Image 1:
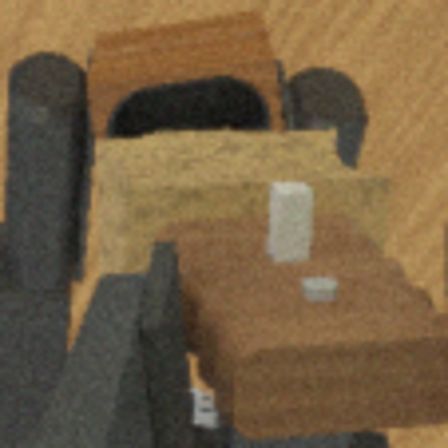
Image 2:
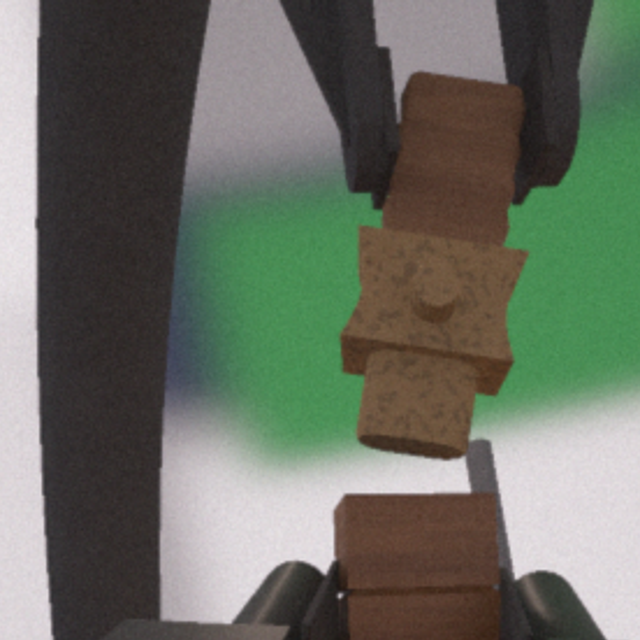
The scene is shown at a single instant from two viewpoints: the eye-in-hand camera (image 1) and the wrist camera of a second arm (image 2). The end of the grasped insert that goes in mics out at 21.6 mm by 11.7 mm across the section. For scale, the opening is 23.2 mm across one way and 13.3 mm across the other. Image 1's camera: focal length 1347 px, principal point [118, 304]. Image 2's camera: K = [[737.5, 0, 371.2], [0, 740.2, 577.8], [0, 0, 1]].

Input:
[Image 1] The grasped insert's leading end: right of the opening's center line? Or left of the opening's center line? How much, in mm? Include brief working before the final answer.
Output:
Tip at [191, 168], opening at [188, 130]
Gap along the axis ≈ 9.9 mm
Pushed straight in, it lands at [190, 147]
Its miss has a component of 0.9 px right
Scale that way ≈ 6.68 px/mm
Offset = 0.9 / 6.68 = 0.1 mm
Final answer: Right, 0.1 mm
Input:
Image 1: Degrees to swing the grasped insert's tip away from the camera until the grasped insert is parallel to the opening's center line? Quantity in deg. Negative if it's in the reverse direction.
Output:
-1
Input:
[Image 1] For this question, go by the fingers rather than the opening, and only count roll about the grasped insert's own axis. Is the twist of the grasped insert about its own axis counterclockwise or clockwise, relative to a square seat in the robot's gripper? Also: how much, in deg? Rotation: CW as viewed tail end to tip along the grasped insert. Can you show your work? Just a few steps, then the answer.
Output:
Across its tip, its midline runs from [122, 172] to [259, 165]
Square in the fingers, that would run from [122, 180] to [259, 157]
So it's rolled about 7° clockwise
Final answer: Clockwise, 7°
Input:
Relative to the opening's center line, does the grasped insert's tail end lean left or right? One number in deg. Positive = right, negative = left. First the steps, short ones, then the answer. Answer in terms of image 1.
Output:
Tip at [191, 168]
50 mm back along its center line: [286, 298]
If it were straight, that would be at [199, 313]
The difference has a component of 88.2 px right
At about 9.13 px/mm, that's 88.2 / 9.13 = 9.7 mm
Its tail end leans asin(9.7 / 50) = 11° that way, so its tip points left
Final answer: 11
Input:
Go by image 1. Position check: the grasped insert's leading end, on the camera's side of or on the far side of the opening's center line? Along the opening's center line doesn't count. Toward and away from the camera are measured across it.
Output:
Far side
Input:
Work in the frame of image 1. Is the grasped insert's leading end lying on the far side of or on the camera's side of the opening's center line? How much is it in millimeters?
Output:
Far side, 2.8 mm
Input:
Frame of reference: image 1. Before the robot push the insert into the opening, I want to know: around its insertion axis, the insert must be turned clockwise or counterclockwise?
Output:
Counterclockwise
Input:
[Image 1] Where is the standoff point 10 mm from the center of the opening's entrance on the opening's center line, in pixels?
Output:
[189, 150]
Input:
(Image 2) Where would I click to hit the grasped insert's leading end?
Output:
[410, 447]
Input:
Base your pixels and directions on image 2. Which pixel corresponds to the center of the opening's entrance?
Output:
[410, 501]
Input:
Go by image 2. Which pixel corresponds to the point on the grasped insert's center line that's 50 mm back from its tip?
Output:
[448, 202]
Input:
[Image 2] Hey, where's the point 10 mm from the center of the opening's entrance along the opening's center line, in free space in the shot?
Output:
[408, 450]
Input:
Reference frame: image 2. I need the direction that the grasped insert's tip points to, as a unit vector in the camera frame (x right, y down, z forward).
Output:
[-0.15, 0.98, -0.10]
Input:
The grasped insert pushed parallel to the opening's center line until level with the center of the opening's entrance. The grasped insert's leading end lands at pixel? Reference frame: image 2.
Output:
[412, 499]
